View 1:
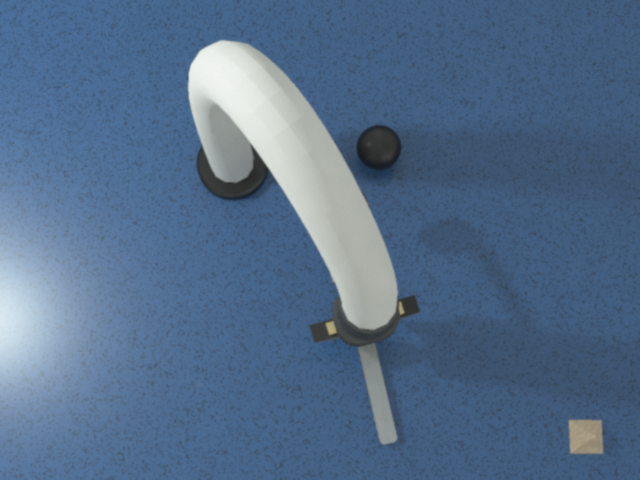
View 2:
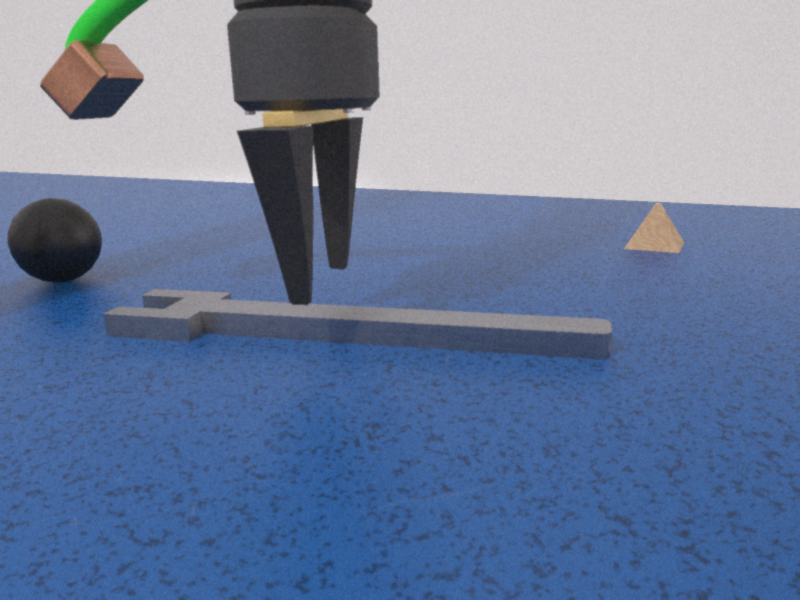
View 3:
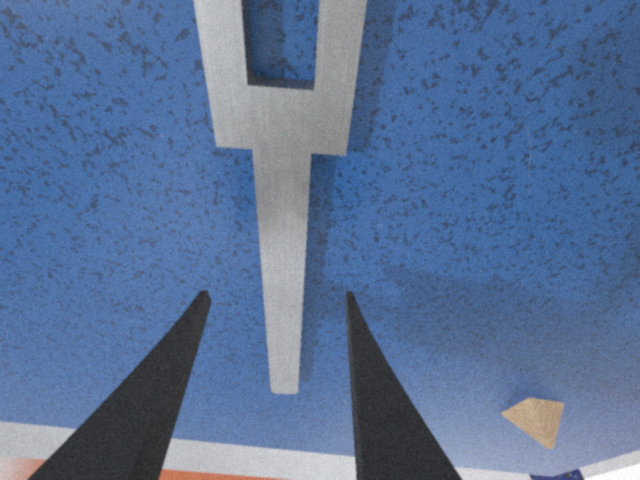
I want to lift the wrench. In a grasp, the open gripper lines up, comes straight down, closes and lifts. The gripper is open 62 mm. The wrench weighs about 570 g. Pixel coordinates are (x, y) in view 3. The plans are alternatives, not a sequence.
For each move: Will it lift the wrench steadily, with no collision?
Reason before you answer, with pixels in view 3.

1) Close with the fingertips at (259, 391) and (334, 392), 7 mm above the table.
Way in: clear.
Between the pads: nothing. They close 4 mm to the side of it.
Answer: No

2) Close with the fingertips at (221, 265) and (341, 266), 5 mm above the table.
Way in: clear.
The fingers overlap it by 7 mm from their tips.
Width at the pads: 21 mm
Once gripped, the pads press on it head-on.
Weight: about 570 g
Center of mass: (284, 267), 1 mm horizontally from the middle of where it's gripped
The pads can hold that.
Answer: Yes
